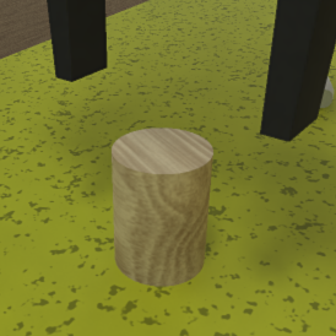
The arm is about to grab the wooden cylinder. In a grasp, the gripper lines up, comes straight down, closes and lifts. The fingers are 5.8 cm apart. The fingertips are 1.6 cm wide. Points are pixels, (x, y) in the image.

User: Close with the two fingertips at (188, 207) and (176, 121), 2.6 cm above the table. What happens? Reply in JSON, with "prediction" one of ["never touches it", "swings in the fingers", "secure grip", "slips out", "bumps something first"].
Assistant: {"prediction": "bumps something first"}
